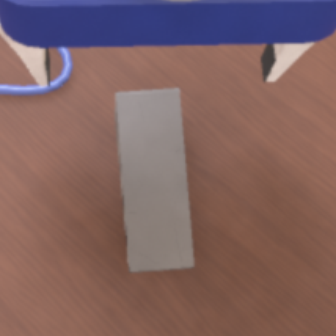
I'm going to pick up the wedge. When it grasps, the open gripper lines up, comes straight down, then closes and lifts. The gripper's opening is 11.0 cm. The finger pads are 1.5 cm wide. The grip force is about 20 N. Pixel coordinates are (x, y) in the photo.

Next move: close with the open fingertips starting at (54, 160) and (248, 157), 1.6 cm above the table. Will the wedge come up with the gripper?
Yes
